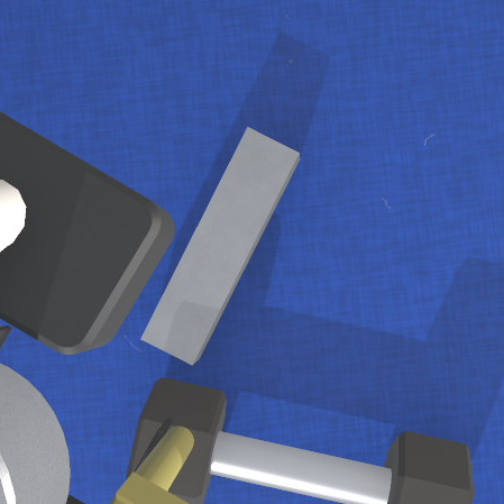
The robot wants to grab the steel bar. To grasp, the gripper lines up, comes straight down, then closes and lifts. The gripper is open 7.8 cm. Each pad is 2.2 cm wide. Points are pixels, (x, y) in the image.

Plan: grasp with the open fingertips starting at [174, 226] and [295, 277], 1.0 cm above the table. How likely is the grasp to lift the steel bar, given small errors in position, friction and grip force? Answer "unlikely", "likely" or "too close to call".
likely
